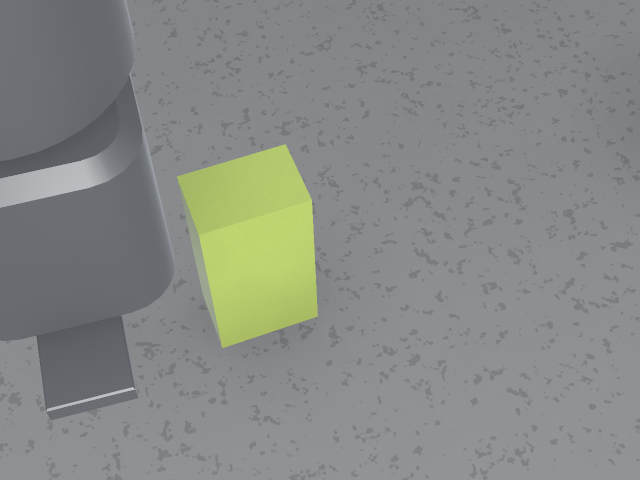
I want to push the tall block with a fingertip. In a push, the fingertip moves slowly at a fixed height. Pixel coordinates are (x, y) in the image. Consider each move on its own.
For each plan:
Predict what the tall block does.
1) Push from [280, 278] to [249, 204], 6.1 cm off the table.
It starts to tip over.
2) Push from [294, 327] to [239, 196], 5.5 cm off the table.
It starts to tip over.
